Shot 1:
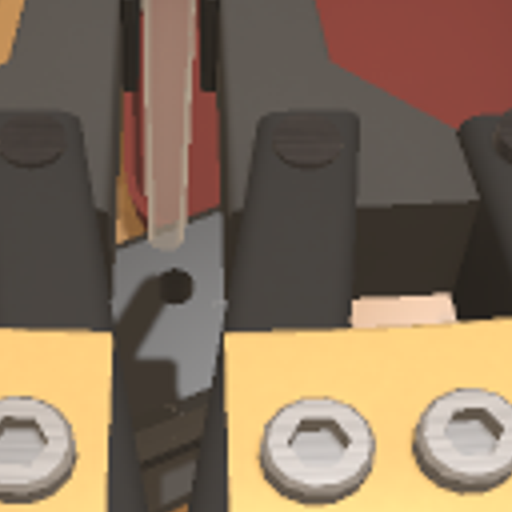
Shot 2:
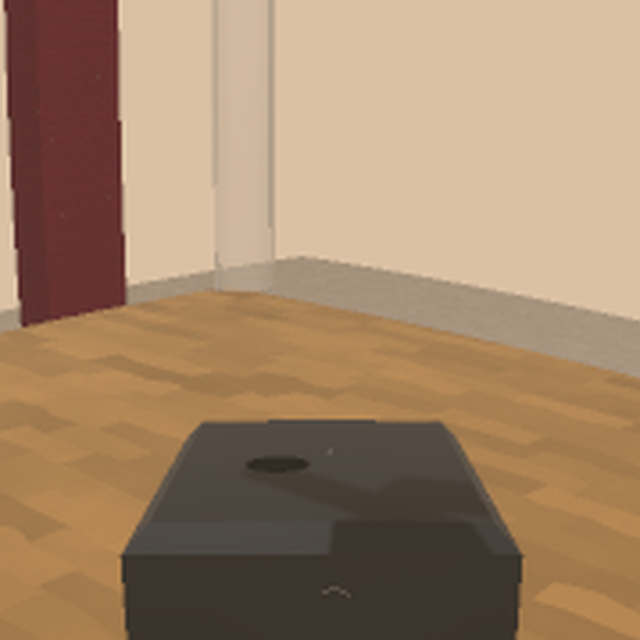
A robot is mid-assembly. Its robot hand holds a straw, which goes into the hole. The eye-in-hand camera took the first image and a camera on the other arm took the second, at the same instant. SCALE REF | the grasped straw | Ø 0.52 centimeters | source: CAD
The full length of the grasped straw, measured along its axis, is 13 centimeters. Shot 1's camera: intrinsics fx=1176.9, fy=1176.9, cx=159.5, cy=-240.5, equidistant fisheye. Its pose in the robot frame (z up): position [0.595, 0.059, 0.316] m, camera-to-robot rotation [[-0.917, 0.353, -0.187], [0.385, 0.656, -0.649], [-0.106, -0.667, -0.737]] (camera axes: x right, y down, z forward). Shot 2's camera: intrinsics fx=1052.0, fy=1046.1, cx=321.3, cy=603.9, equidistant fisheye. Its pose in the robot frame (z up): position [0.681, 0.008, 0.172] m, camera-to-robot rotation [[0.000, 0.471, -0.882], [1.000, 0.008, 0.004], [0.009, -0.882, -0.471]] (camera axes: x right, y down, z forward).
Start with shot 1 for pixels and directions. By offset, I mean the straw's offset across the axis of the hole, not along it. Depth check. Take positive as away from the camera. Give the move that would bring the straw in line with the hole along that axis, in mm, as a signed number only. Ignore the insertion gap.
-2
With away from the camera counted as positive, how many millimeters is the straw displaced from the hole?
2 mm
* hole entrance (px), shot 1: [174, 286]
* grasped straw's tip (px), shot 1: [166, 233]
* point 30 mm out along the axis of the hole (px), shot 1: [176, 211]
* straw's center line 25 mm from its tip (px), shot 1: [167, 159]
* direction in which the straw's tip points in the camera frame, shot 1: [0.00, 0.71, 0.70]
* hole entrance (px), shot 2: [277, 464]
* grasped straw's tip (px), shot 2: [244, 289]
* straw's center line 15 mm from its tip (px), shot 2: [243, 122]
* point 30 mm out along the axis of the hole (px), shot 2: [275, 135]
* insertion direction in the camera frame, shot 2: [0.00, 0.93, 0.37]
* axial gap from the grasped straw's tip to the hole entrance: 16 mm
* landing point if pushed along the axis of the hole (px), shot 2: [247, 465]
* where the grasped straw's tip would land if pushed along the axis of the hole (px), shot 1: [166, 272]
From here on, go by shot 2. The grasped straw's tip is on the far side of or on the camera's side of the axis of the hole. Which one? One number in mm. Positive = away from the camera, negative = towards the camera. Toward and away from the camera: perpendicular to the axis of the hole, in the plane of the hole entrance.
0
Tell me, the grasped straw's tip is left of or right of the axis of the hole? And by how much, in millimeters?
3 mm left
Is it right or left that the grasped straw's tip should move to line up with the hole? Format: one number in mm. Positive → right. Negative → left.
3
